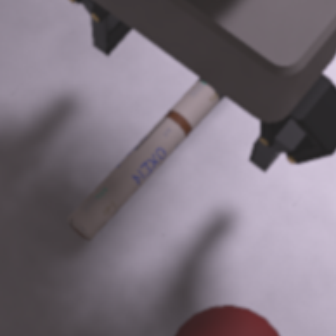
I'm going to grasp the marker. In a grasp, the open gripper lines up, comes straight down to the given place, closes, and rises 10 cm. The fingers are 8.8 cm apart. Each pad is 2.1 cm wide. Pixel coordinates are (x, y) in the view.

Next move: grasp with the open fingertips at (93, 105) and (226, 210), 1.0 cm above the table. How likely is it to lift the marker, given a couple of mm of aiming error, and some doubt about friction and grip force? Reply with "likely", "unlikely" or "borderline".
borderline
